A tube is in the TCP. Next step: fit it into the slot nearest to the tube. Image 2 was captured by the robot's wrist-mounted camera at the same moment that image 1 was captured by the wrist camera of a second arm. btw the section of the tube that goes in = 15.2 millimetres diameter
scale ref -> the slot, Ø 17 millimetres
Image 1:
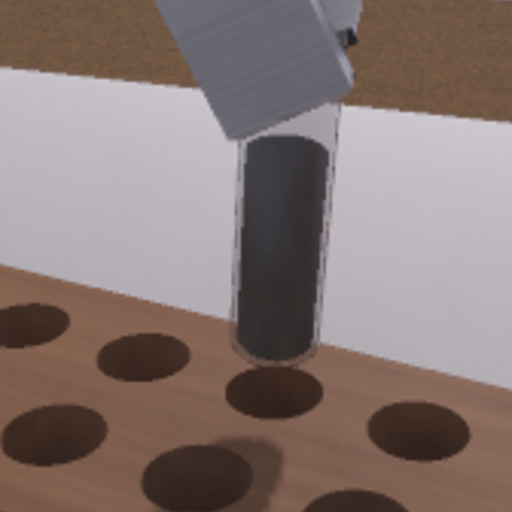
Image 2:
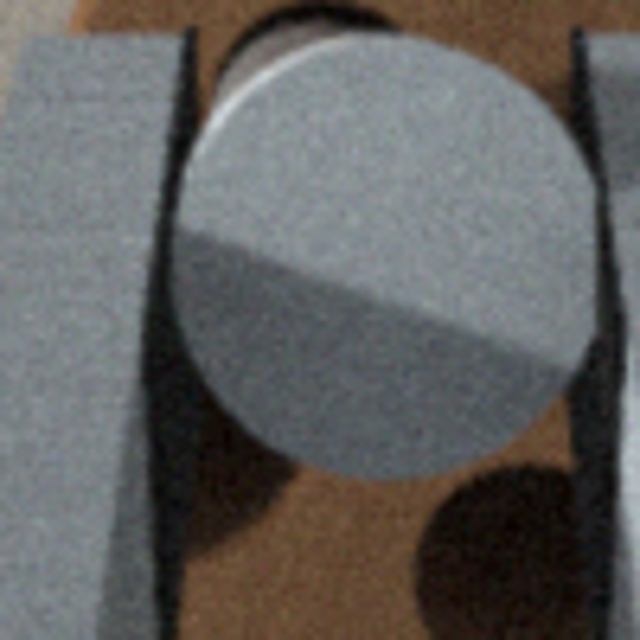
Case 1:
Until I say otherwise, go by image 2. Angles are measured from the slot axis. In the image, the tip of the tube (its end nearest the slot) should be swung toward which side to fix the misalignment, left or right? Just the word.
right
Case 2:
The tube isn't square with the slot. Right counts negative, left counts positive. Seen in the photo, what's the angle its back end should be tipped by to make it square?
4.3°
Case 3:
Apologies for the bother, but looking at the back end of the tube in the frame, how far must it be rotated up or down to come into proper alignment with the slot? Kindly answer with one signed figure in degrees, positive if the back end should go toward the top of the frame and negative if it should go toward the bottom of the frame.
-3.5°
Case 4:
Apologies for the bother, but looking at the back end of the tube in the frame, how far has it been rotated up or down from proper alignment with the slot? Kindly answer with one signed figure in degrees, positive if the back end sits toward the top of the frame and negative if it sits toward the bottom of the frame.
+3.5°
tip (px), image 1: [274, 344]
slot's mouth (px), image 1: [274, 391]
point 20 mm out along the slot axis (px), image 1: [274, 289]
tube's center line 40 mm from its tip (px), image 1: [288, 130]
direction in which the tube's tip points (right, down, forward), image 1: [-0.08, 0.87, 0.48]
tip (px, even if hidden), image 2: [317, 131]
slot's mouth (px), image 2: [323, 113]
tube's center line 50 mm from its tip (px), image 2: [365, 215]
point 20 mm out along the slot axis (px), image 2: [315, 154]
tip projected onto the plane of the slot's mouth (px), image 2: [321, 113]
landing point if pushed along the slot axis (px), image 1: [274, 391]
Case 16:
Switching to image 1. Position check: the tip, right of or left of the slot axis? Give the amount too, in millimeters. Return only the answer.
0.0 mm
